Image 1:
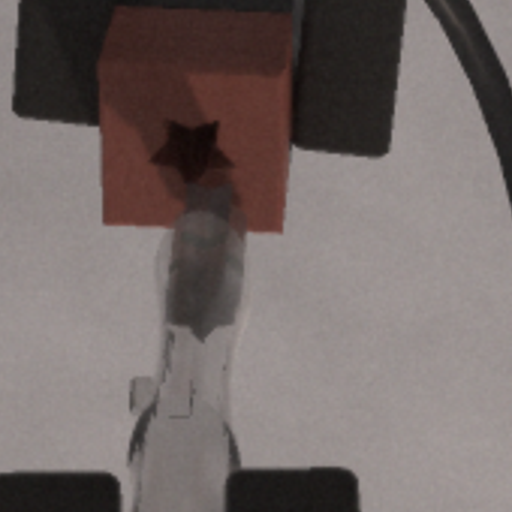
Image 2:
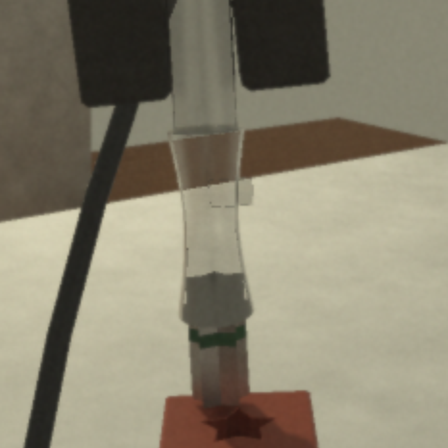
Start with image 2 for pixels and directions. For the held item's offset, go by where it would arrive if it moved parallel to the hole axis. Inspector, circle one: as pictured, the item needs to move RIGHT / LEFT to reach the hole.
Right
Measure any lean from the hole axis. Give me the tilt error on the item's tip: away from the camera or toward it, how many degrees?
Toward the camera, 7.4°
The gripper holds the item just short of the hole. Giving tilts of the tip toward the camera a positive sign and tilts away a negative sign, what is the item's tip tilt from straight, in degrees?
+7.4°
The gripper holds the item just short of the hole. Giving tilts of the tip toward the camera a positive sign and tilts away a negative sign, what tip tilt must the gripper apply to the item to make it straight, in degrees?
-7.4°
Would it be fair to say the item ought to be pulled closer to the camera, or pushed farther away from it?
pulled
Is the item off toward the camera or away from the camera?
away from the camera
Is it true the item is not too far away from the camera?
No
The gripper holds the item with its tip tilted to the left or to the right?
The tip is tilted to the right.
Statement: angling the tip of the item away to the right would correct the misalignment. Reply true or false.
false
